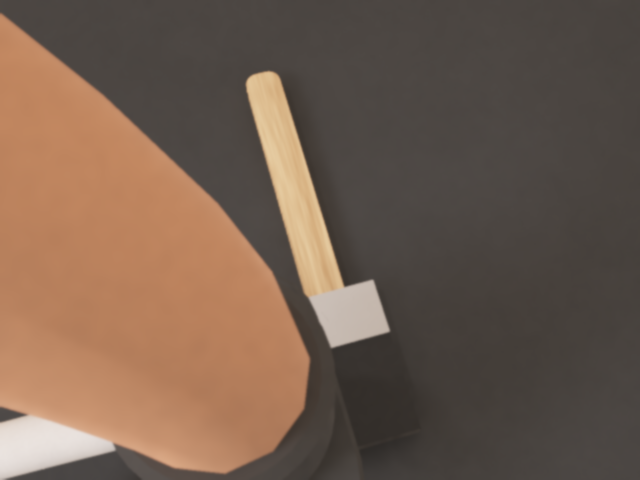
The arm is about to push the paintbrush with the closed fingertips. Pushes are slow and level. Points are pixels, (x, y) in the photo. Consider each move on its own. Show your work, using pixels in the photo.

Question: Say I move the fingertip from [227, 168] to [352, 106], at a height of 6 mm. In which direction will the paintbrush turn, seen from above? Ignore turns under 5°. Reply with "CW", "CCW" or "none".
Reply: Center of mass: [321, 283]
Looking along the push, its line passes 78 mm left of the center of mass.
Pushing on the left turns it clockwise.
Answer: CW

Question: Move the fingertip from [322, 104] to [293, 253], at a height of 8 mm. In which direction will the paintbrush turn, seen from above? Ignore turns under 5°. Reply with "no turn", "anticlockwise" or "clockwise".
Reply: Center of mass: [321, 283]
Looking along the push, its line passes 16 mm right of the center of mass.
Pushing on the right turns it counterclockwise.
Answer: anticlockwise
